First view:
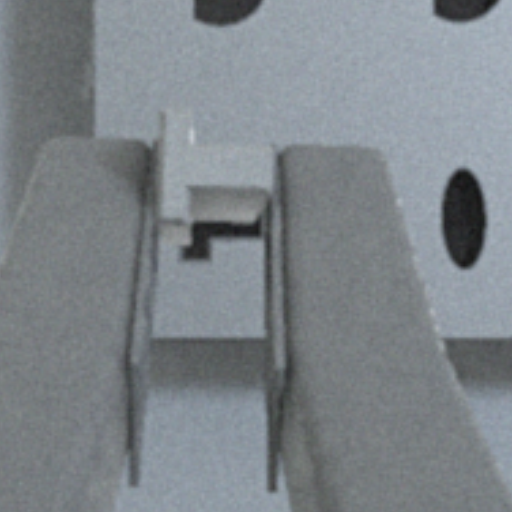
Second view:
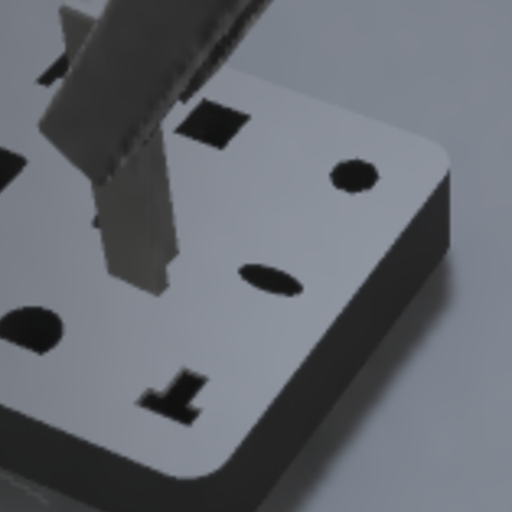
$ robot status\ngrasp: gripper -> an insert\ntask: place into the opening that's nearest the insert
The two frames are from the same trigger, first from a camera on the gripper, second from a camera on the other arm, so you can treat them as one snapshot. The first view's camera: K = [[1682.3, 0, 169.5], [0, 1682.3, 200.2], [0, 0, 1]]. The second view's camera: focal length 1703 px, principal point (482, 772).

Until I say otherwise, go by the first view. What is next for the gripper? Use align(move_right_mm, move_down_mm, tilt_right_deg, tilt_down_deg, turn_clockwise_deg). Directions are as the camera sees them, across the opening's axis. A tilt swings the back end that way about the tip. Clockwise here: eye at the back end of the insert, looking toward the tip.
align(1.2, -0.6, -1, -2, -2)
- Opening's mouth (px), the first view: (221, 219)
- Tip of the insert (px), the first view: (210, 202)
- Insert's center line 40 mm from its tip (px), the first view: (215, 170)
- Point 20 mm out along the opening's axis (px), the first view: (221, 202)
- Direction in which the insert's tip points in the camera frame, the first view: [0.01, 0.06, 1.00]
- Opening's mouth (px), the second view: (179, 393)
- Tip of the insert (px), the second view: (151, 269)
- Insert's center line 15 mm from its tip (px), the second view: (138, 184)
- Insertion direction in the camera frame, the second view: [-0.01, 0.50, 0.86]
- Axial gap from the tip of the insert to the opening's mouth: 26 mm
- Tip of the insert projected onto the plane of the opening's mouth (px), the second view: (178, 400)
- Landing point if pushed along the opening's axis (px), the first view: (211, 224)
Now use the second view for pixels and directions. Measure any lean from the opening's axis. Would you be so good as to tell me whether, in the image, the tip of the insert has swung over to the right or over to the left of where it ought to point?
It has swung 2° over to the left.
